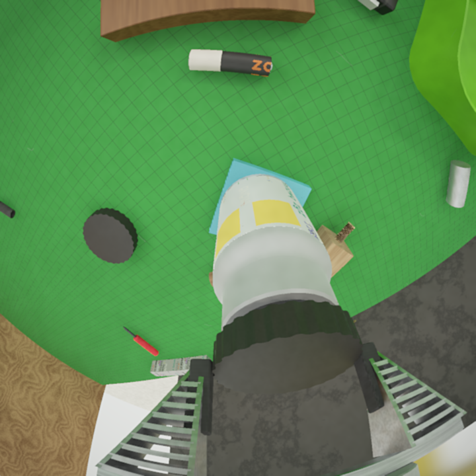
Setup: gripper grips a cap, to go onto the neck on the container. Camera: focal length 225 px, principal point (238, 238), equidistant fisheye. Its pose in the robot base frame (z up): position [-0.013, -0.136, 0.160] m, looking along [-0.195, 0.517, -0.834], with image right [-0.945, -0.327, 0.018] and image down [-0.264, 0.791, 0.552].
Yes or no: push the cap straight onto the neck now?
Yes. It's lined up and straight, so guide it straight on.
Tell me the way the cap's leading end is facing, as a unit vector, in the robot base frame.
[0.00, 0.00, -1.00]
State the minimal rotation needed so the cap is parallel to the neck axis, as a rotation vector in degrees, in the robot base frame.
[0, 0, 0]
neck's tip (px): (282, 331)
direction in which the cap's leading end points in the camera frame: [-0.02, -0.55, 0.83]
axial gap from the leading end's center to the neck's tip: 6.3 mm
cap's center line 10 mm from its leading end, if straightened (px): (289, 368)
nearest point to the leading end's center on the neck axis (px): (285, 345)
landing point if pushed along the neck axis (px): (282, 331)
